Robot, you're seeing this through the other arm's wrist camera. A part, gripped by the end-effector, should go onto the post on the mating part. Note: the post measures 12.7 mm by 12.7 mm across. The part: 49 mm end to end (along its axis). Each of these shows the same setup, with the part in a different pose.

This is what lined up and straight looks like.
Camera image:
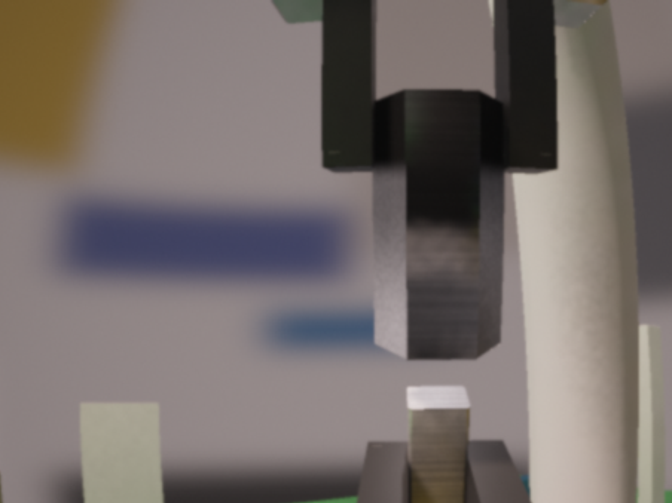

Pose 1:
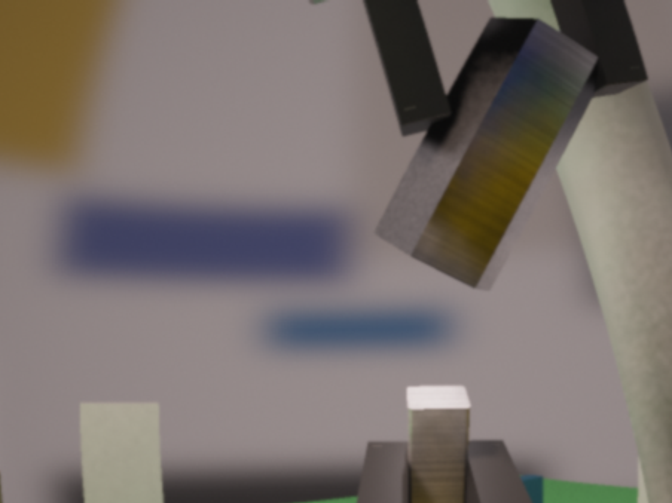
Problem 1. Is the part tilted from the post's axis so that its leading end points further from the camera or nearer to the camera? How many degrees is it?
Nearer, 2°
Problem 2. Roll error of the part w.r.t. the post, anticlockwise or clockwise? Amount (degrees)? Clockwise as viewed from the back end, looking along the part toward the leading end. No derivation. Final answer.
Anticlockwise, 7°
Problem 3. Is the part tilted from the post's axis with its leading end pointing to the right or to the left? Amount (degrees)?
Left, 27°
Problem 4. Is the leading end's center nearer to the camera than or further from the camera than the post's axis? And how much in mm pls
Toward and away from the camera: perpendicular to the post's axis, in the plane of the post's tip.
Nearer, 2 mm
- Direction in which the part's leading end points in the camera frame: [-0.46, 0.86, 0.24]

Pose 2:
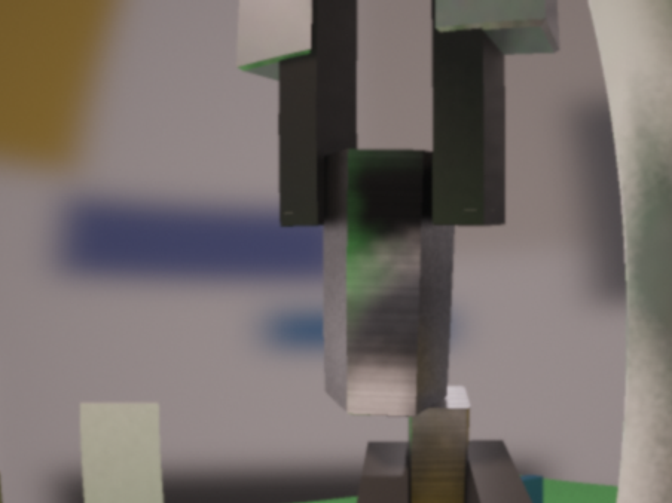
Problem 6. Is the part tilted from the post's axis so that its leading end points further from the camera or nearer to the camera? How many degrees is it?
0°
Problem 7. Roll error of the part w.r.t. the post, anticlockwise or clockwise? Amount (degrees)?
Clockwise, 2°
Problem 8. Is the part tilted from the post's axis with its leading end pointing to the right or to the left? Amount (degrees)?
Left, 2°
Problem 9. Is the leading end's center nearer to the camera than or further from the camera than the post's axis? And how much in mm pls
0 mm
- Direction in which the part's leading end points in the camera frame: [-0.03, 0.96, 0.28]

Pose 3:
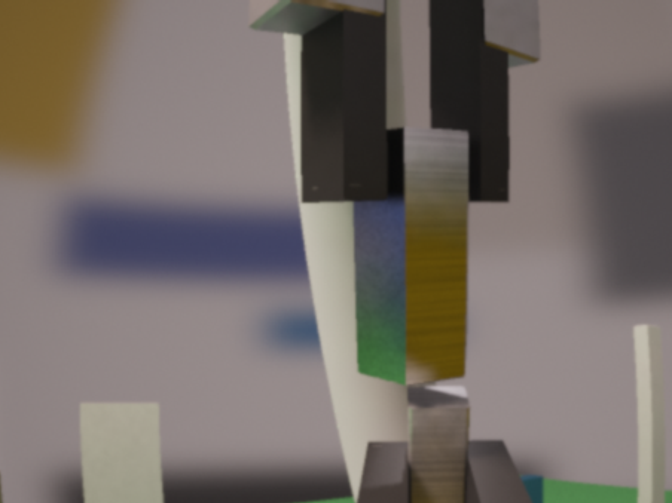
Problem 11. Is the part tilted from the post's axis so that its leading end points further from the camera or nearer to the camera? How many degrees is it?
0°
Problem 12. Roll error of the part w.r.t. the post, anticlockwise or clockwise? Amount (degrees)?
Anticlockwise, 22°
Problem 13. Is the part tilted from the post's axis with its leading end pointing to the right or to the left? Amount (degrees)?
0°
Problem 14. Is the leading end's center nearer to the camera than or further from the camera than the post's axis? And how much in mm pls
Further, 5 mm
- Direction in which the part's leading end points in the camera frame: [0.01, 0.96, 0.28]
